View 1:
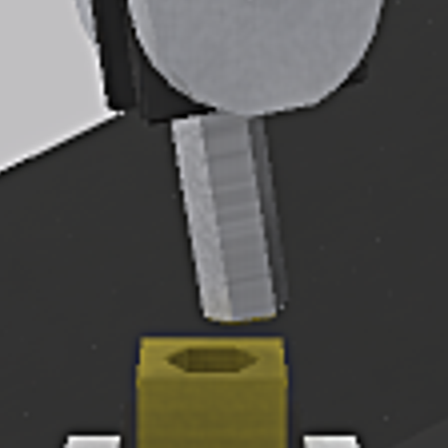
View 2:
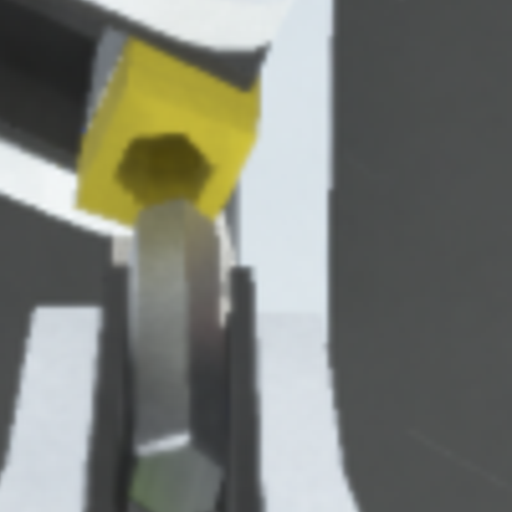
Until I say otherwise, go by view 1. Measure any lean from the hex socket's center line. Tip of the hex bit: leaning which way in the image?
Right
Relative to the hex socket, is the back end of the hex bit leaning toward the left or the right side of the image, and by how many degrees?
Toward the left side, 9 degrees
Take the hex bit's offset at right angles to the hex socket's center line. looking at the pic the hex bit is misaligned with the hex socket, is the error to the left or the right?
to the right
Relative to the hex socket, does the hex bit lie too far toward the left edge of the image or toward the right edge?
It lies too far toward the right edge.
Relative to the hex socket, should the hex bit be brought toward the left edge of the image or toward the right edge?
It should be brought toward the left edge.
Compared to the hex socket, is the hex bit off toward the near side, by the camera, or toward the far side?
Toward the far side, 2.1 mm.
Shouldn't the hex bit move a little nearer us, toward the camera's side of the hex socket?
Yes
